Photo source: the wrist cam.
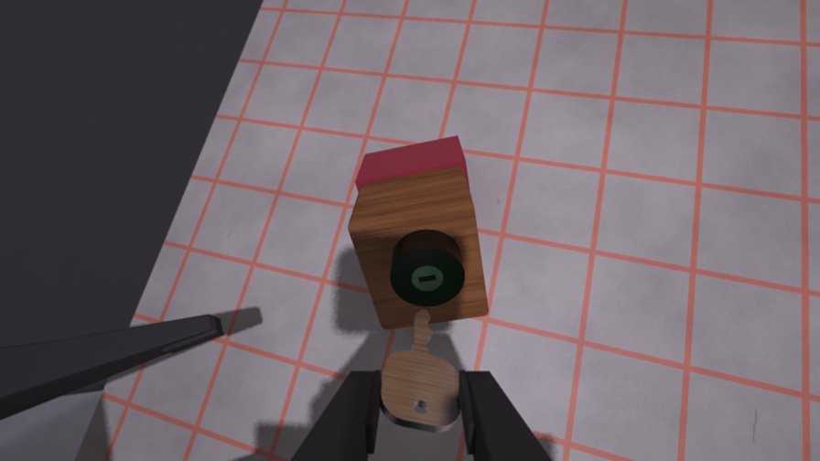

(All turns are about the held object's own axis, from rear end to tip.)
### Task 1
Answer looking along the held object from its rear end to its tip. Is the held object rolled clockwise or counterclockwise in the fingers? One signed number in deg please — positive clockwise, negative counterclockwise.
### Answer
14
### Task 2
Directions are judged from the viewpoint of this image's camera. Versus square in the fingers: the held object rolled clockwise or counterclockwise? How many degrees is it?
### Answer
14 degrees clockwise
